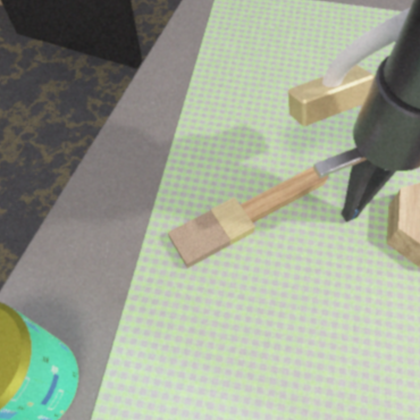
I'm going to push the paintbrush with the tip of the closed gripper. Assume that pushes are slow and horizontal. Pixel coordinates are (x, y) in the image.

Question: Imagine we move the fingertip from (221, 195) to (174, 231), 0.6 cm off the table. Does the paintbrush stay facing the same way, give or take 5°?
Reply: Yes.
